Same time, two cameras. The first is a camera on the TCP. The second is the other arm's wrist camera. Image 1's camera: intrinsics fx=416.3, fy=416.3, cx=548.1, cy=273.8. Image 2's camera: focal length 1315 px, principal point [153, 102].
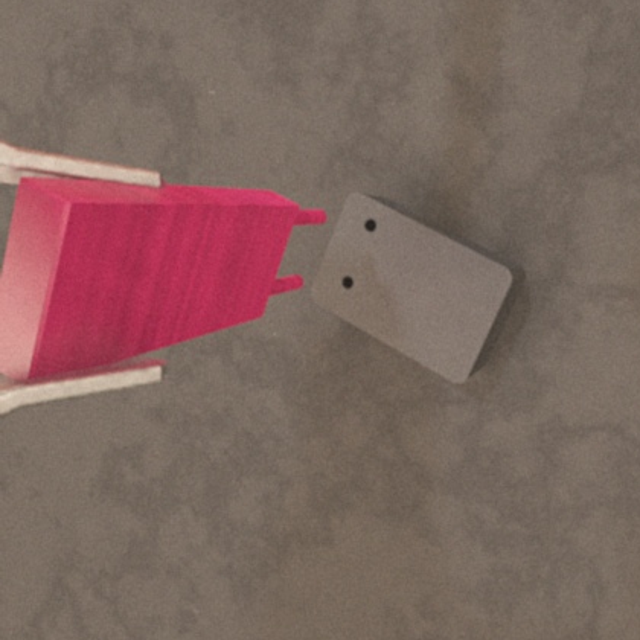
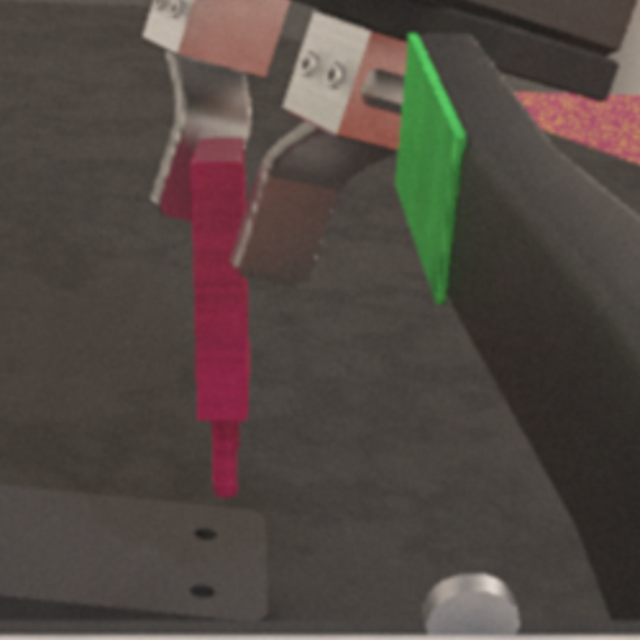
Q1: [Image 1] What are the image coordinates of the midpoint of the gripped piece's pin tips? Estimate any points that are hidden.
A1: [309, 249]

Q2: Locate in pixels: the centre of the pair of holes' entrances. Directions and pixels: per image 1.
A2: [358, 254]

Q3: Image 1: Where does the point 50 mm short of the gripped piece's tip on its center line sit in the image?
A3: [102, 277]

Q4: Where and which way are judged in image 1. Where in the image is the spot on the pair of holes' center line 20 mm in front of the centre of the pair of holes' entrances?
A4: [312, 254]

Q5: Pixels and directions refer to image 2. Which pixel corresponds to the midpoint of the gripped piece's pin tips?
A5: [227, 472]

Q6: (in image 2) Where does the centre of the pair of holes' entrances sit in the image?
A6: [204, 561]

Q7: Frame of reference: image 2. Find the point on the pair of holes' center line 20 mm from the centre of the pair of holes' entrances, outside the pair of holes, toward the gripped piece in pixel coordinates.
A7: [212, 460]

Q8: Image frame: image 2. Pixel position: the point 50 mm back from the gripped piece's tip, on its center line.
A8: [220, 202]

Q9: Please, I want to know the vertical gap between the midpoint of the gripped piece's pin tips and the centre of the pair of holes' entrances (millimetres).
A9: 18.2 mm

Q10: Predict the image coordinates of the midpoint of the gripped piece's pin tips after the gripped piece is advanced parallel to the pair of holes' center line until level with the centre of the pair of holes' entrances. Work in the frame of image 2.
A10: [219, 563]

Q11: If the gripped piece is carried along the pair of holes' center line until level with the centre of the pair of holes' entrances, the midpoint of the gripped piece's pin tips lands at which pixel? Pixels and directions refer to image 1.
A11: [352, 250]

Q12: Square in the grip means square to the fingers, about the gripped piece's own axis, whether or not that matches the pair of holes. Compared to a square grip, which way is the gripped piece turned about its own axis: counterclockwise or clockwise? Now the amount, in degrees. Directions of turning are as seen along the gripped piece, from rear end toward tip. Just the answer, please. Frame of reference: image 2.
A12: clockwise, 27 degrees

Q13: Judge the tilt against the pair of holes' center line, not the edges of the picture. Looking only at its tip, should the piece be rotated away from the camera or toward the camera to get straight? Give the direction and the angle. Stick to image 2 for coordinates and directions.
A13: Away from the camera, 3°

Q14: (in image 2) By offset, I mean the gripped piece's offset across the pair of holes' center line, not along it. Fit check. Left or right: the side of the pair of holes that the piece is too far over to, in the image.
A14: Right

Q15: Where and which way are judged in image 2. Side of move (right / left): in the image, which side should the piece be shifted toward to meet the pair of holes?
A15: Left

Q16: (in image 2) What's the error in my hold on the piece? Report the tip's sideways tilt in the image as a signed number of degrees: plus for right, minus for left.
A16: 6°

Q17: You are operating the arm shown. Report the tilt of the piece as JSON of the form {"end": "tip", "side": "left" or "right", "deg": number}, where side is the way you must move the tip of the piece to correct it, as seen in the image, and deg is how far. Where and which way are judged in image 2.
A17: {"end": "tip", "side": "left", "deg": 6}

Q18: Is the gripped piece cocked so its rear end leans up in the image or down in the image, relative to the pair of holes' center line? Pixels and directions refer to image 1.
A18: down

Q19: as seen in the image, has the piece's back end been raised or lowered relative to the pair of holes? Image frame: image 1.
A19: it's been lowered.
